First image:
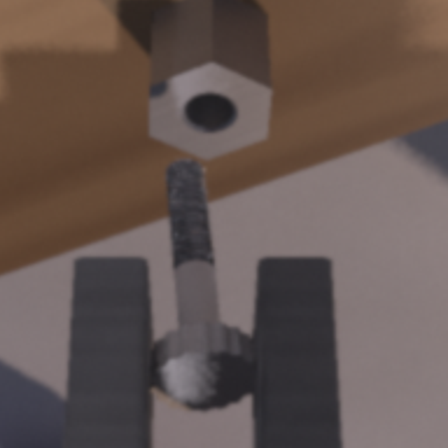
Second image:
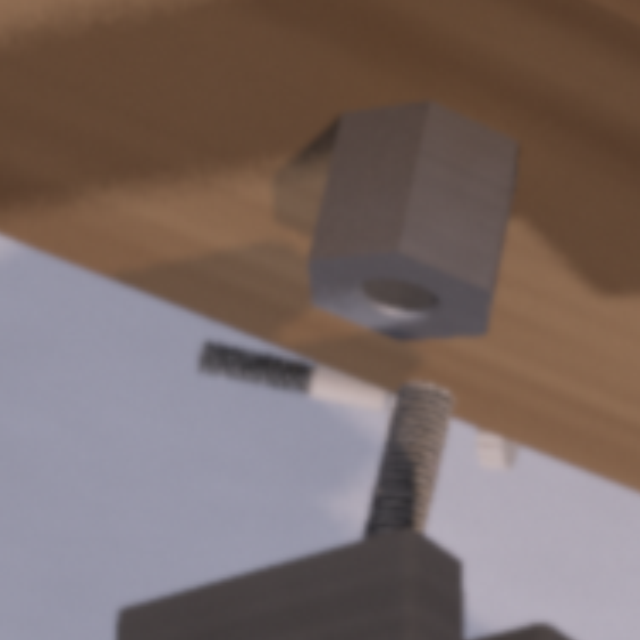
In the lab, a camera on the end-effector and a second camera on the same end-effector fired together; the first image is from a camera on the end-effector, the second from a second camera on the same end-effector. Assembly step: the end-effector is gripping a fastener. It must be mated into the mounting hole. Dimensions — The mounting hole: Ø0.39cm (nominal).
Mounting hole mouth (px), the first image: (209, 112)
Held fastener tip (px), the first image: (184, 170)
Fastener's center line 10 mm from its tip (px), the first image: (195, 279)
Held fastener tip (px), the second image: (426, 395)
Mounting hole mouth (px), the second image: (398, 298)
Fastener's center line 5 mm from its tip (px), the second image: (405, 485)
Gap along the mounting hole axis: 4.6 mm
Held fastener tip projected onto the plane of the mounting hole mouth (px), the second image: (442, 312)
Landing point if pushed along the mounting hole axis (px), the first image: (185, 126)

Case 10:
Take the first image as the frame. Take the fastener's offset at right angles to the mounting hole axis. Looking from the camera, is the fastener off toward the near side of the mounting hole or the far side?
Far side

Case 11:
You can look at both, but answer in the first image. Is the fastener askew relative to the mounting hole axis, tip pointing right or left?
Left

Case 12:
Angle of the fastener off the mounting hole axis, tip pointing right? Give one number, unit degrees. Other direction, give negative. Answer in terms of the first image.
-5

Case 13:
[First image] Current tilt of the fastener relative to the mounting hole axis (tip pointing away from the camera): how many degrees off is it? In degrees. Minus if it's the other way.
-1

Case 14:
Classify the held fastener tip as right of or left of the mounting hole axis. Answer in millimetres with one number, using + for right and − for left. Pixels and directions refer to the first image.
-1.9
